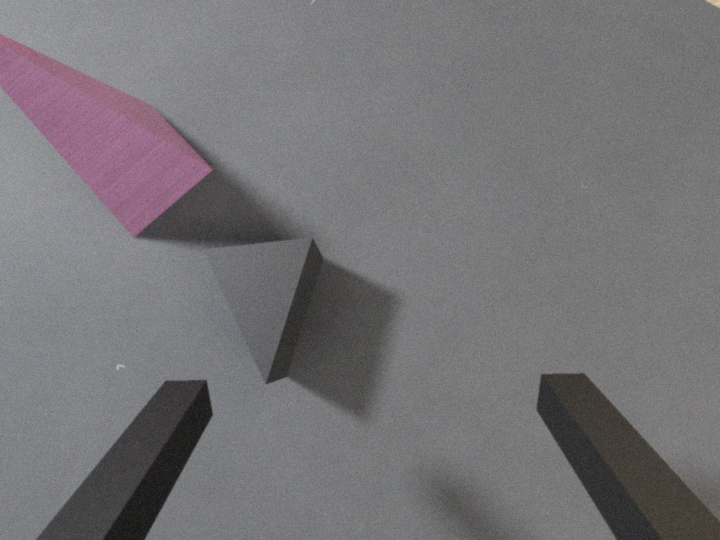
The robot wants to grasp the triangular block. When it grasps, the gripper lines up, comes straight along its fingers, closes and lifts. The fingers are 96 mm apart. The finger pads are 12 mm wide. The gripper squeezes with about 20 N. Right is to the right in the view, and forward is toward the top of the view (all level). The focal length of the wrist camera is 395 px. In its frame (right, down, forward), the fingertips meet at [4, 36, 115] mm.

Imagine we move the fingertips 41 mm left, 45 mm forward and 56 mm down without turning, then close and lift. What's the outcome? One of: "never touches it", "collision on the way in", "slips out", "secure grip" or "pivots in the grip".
secure grip

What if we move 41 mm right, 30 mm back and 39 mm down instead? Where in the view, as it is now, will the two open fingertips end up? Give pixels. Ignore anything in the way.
[355, 468] and [616, 465]

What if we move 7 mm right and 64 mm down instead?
[281, 380] and [494, 376]

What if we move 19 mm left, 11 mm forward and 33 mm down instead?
[197, 357] and [448, 352]

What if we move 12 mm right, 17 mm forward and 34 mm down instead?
[279, 340] and [530, 335]

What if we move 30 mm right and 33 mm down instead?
[323, 387] and [583, 382]

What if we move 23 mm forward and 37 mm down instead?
[251, 325] and [494, 320]
